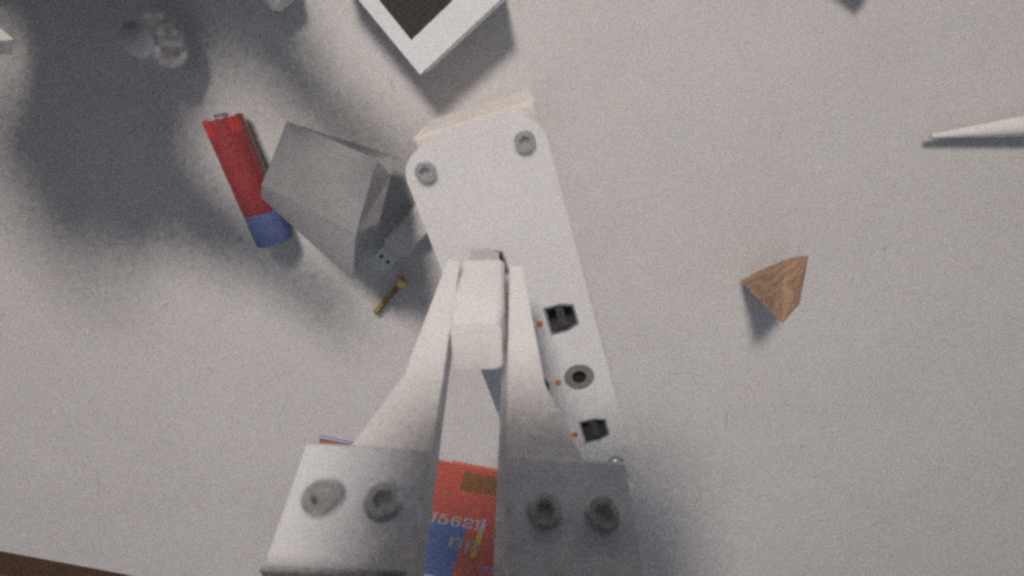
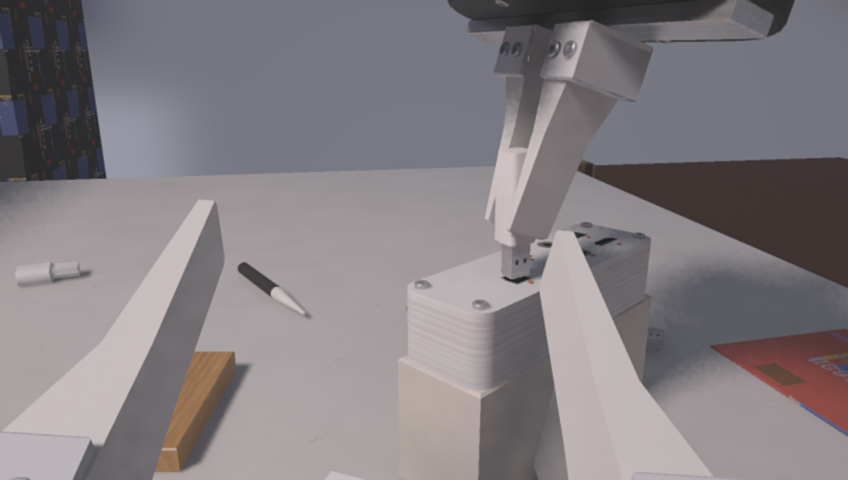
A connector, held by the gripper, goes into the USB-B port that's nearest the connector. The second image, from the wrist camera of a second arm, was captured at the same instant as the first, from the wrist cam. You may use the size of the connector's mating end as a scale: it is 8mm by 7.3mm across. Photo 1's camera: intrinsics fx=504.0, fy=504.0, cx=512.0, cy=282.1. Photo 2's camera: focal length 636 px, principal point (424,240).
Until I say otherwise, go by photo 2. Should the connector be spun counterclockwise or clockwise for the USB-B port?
Counterclockwise
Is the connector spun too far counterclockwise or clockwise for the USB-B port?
Clockwise
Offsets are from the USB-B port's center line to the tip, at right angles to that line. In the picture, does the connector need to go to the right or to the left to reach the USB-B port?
It needs to go to the right.
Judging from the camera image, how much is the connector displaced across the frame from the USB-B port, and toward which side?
0.7 mm toward the left
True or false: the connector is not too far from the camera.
True
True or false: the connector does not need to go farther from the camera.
False
